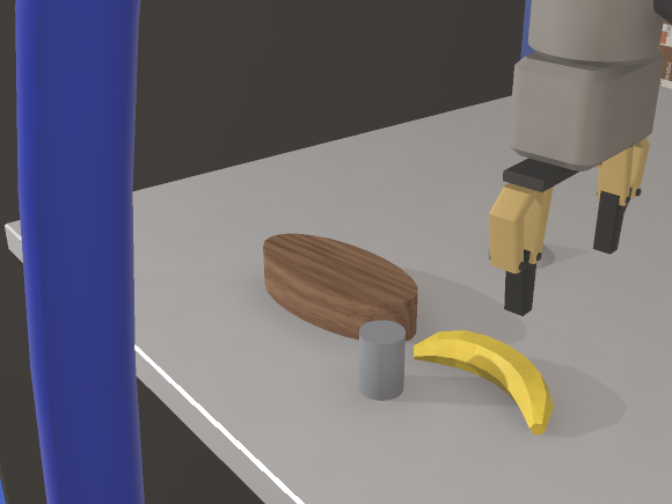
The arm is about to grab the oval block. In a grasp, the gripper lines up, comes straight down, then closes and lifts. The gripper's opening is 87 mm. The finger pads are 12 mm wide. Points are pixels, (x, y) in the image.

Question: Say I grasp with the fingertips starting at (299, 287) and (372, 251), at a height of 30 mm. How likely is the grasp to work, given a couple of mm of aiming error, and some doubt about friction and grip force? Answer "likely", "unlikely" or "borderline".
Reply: likely
